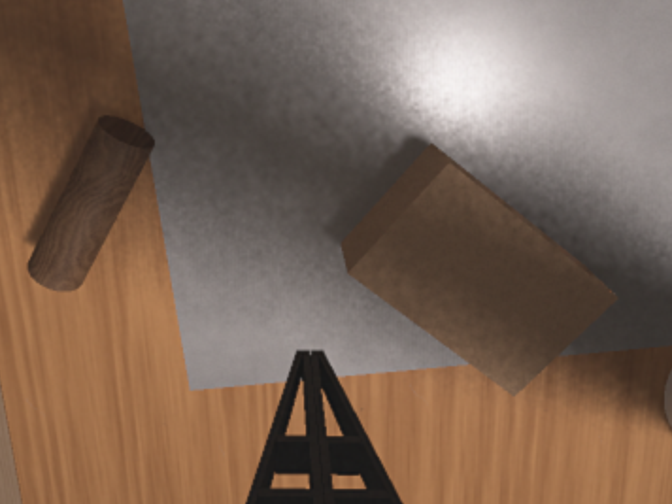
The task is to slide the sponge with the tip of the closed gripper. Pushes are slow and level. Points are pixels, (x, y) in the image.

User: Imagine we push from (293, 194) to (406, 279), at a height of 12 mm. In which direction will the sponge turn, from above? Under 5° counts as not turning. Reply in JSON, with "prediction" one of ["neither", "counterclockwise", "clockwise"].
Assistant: {"prediction": "counterclockwise"}
